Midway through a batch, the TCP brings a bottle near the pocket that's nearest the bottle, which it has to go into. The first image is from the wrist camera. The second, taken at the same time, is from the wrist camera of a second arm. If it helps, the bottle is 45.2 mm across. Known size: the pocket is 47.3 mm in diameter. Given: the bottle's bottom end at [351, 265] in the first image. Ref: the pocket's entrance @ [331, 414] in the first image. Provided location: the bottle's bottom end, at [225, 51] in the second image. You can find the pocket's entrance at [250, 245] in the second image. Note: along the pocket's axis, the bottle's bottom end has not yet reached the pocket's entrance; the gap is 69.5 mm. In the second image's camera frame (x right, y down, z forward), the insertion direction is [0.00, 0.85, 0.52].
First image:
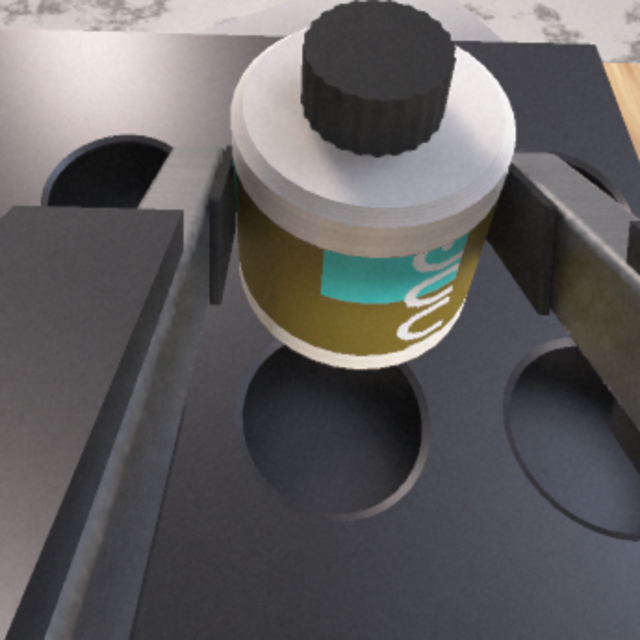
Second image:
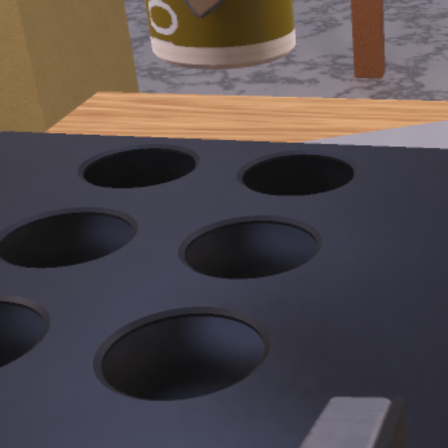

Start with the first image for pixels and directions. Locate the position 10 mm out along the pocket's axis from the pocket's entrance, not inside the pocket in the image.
[333, 398]
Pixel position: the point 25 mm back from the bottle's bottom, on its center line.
[361, 189]
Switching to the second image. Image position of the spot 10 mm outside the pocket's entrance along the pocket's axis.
[247, 219]
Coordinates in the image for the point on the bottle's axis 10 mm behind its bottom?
[222, 19]
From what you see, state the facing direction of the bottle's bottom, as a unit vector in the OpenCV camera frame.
[0.00, 0.85, 0.52]
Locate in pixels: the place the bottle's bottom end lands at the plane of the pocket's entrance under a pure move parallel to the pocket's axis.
[248, 244]
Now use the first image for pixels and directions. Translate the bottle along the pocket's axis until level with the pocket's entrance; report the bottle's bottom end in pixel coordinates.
[333, 411]
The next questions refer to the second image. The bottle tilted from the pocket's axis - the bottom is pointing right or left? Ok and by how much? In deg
0°
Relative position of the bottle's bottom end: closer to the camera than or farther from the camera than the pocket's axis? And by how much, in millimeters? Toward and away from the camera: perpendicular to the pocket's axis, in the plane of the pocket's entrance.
1 mm farther
